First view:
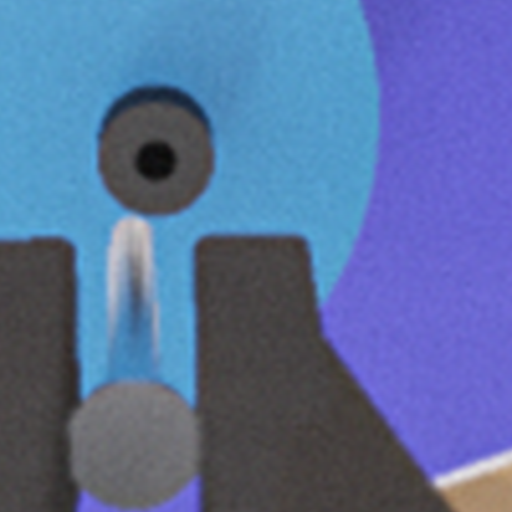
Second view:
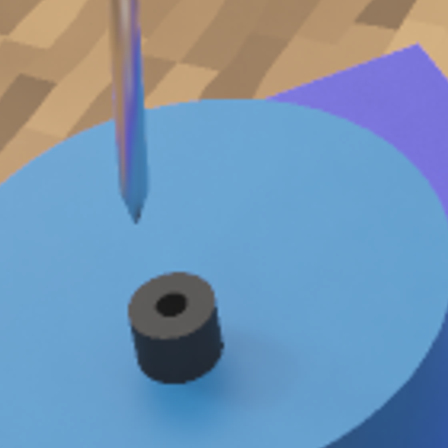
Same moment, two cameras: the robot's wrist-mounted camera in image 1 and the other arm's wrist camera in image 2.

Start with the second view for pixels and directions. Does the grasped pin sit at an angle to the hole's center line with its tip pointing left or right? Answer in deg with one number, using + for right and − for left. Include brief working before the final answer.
Tip at [136, 222]
30 mm back along its center line: [123, 16]
If it were straight, that would be at [96, 17]
The difference has a component of 27.0 px right
At about 9.49 px/mm, that's 27.0 / 9.49 = 2.8 mm
Its back end leans asin(2.8 / 30) = 5° that way, so its tip points left
=> -5
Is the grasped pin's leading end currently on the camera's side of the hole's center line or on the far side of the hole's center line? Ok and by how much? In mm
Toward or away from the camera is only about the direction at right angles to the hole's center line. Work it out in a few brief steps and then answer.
The second view: tip at [136, 222], hole at [171, 304]
The first view: tip at [132, 227], hole at [156, 161]
Let g be the gap along the axis, d the offset away from the second view's camera, and s the offset to the right in the second view
s ≈ -2.2 mm
In the second view it looks 10.0 mm out along the axis: 0.7 g + 0.71 d + 0.01 s = 10.0
In the first view it looks -2.1 mm across the axis (right is positive): -0.99 d - 0.15 s = -2.1
Solving: g = 11.8 mm, d = 2.5 mm
=> 2.5 mm to the far side
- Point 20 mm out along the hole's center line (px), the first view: [157, 224]
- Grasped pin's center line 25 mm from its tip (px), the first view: [133, 290]
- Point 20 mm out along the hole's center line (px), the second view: [147, 178]
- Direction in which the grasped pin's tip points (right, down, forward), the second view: [-0.03, 0.85, 0.52]
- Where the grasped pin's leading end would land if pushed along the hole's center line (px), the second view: [150, 294]
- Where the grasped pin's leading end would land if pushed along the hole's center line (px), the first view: [133, 189]
